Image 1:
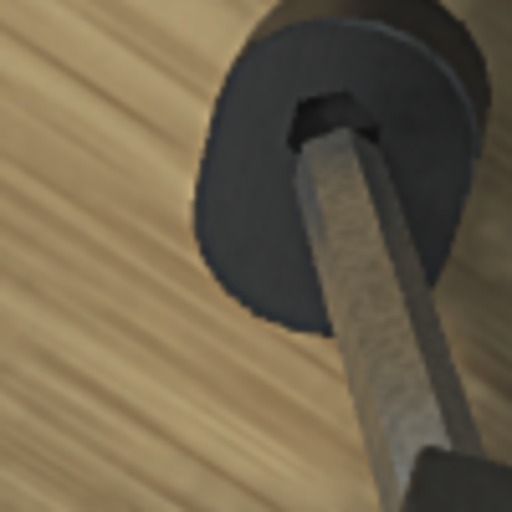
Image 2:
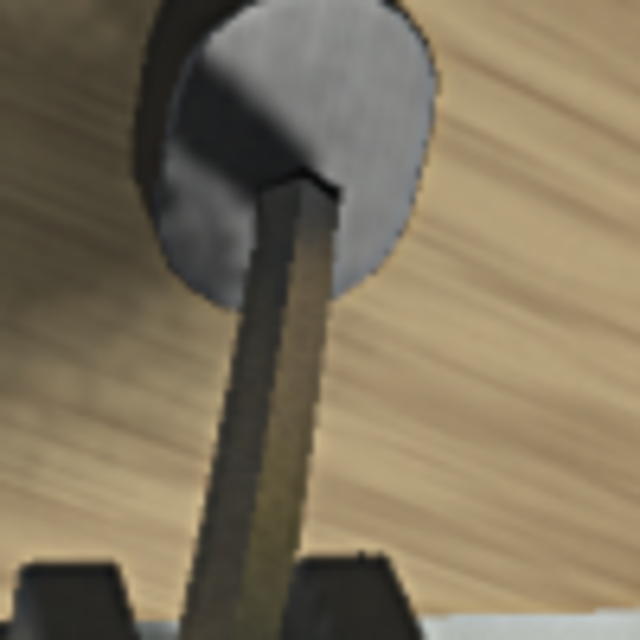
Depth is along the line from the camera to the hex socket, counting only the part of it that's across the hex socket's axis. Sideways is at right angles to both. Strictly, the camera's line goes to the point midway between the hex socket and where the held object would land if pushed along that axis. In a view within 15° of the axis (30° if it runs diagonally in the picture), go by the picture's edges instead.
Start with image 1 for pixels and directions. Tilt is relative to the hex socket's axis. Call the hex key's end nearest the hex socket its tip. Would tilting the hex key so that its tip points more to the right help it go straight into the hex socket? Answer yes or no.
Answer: yes

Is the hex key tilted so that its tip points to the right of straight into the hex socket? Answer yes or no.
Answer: no

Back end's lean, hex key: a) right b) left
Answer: a

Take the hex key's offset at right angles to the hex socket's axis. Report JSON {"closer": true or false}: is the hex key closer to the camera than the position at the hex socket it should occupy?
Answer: {"closer": false}

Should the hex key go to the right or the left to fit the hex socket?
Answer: It should go to the left.

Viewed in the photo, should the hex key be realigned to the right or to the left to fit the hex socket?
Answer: Left

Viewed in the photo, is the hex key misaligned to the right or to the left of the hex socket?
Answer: Right
